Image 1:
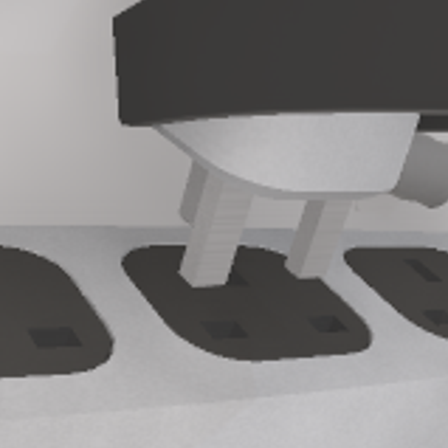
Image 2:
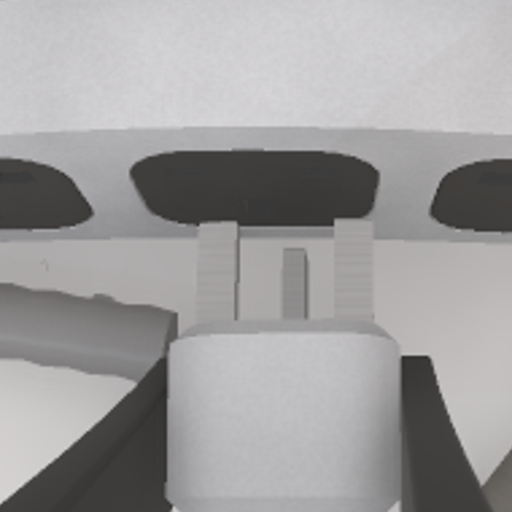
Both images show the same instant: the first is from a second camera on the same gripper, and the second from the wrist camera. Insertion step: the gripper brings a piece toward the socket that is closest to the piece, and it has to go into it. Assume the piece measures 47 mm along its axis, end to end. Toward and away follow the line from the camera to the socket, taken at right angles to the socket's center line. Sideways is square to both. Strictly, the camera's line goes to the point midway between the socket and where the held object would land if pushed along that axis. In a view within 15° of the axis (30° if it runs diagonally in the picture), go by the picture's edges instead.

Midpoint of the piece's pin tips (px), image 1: [222, 247]
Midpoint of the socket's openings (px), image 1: [249, 295]
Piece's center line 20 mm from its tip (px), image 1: [255, 138]
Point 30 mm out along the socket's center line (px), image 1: [302, 134]
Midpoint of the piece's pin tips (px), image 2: [291, 240]
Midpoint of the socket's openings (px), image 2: [256, 193]
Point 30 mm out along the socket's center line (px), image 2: [250, 363]
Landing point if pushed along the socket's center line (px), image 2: [293, 200]
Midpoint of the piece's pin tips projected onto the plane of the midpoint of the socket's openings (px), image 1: [210, 286]
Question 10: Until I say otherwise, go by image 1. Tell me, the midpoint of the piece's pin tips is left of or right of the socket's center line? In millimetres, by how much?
Left, 7.0 mm
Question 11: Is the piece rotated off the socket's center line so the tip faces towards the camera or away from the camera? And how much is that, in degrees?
0°
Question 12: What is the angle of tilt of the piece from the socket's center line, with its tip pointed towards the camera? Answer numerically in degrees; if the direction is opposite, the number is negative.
0
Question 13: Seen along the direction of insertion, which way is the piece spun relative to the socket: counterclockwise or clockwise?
It's spun counterclockwise.
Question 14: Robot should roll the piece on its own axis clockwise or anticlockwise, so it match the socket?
clockwise
